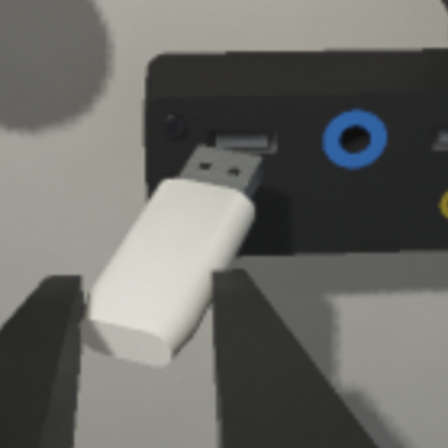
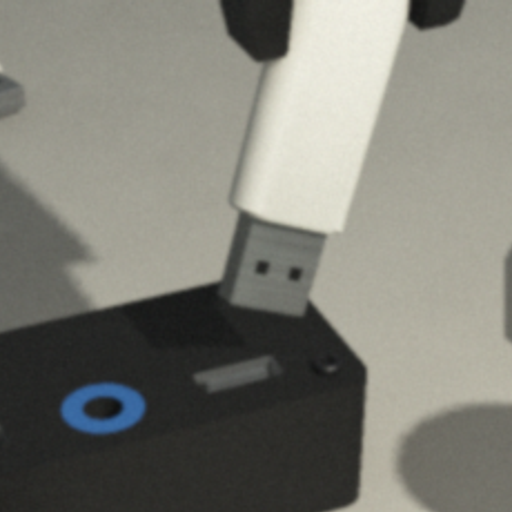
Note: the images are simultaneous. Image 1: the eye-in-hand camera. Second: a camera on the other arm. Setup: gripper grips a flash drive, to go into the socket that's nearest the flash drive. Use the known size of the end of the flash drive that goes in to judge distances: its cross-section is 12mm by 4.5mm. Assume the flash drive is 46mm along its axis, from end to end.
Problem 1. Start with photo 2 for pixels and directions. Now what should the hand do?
Tilt the flash drive's rear end 16 deg left and 18 deg closer to the camera, pivoting on its tip. Move the flash drive 3.2 mm left and 1.0 mm farther from the camera. Then slide it straight in.
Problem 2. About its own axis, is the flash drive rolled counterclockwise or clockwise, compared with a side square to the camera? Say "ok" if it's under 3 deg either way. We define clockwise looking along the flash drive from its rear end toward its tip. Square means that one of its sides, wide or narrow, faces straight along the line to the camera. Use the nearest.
Counterclockwise
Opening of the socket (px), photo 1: [241, 142]
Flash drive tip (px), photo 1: [231, 160]
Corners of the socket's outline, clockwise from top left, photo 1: [207, 130], [276, 128], [275, 153], [207, 155]
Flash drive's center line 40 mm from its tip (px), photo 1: [139, 316]
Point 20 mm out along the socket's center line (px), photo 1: [248, 194]
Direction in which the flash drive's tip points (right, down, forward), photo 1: [0.31, -0.56, 0.77]
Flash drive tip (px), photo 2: [260, 306]
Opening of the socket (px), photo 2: [238, 374]
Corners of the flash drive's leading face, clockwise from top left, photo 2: [216, 294], [289, 308], [303, 318], [229, 305]
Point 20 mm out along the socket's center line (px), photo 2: [236, 245]
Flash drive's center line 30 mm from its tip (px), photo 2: [324, 76]
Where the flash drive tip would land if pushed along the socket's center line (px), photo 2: [260, 377]
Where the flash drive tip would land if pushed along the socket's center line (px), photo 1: [228, 132]
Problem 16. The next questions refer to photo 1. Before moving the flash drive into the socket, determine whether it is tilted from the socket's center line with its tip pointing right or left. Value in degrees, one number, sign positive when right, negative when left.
23
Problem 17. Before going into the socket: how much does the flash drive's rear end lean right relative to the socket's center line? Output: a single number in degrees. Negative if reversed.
-23
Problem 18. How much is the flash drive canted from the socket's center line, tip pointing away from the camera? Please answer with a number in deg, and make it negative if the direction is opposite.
-8
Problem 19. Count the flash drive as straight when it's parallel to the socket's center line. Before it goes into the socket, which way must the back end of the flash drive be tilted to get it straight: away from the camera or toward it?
The back end must be tilted 8° toward the camera.
